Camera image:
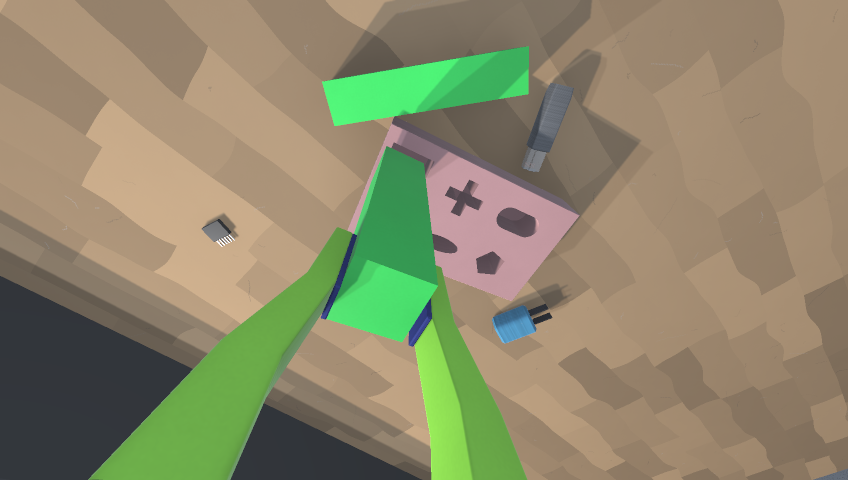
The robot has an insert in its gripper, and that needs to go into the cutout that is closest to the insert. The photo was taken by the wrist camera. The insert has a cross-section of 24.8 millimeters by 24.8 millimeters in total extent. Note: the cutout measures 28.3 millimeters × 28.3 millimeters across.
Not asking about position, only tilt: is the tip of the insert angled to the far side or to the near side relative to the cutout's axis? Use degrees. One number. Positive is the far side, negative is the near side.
0
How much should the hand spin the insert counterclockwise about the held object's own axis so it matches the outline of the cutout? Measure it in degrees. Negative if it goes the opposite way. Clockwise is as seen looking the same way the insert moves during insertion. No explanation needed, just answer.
0
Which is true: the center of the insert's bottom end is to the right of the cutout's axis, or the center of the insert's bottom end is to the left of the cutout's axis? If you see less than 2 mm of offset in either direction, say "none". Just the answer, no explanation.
Left
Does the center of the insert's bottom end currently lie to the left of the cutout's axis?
Yes
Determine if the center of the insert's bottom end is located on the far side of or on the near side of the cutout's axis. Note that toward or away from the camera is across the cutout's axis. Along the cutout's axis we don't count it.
Near side
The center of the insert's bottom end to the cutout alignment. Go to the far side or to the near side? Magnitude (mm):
1.3 mm to the far side
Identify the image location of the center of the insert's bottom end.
[397, 172]
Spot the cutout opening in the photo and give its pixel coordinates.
[405, 171]
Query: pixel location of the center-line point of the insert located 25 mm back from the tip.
[395, 186]
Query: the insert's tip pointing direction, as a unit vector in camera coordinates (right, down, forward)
[-0.04, -0.49, 0.87]
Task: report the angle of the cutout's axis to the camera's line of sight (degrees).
18
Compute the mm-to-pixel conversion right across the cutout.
1.5
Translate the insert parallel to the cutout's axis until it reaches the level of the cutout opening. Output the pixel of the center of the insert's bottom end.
[397, 168]
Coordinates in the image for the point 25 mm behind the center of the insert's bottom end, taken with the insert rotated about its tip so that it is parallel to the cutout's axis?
[395, 186]
